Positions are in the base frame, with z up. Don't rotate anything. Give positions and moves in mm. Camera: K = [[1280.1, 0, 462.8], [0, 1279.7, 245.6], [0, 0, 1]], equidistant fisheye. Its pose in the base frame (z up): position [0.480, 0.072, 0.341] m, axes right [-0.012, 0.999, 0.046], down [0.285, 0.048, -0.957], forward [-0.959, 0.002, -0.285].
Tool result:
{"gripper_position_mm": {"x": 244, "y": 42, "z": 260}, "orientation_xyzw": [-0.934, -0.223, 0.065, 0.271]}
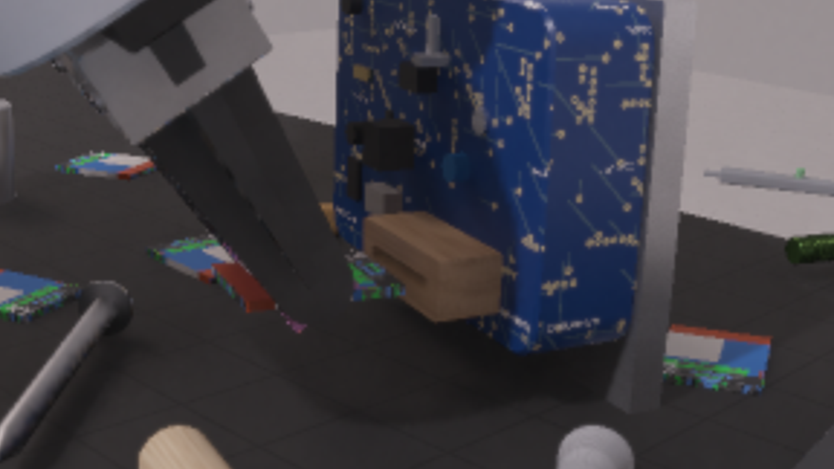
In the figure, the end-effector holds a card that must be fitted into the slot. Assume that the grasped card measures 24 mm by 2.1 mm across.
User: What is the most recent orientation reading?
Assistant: [-0.934, -0.223, 0.065, 0.271]
